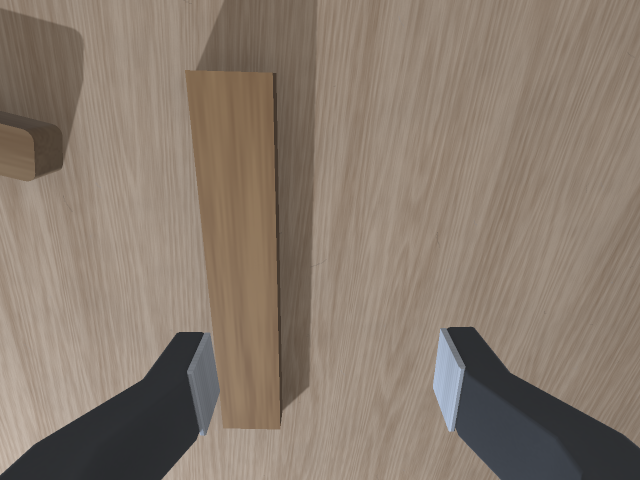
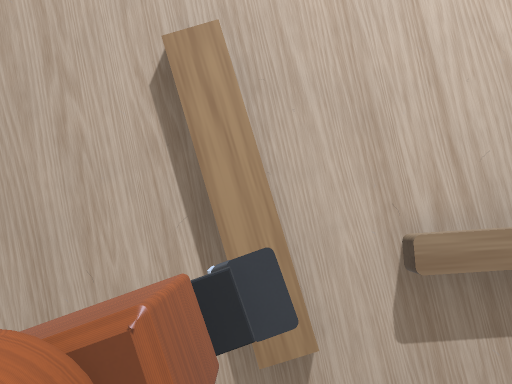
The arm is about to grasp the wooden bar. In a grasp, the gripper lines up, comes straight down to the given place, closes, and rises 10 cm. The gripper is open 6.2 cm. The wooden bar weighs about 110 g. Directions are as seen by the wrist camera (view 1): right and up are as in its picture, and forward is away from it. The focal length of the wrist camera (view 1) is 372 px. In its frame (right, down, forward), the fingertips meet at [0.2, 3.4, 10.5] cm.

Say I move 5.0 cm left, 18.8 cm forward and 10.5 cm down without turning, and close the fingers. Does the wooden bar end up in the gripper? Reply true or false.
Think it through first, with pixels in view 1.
Open fingertips: [218, 416] and [297, 415]
Their height above the table: 0.8 cm
Way in: clear.
The fingers overlap it by 0.9 cm from their tips.
Width at the pads: 4.3 cm
Once gripped, the pads press on it head-on.
Weight: about 110 g
Center of mass: [245, 280], 12.0 cm horizontally from the middle of where it's gripped
The pads can hold that.
Answer: true

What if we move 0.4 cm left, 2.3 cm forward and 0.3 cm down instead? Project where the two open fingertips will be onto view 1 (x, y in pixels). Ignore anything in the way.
[222, 349] and [402, 345]

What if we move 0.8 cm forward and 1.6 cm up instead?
[222, 301] and [428, 297]
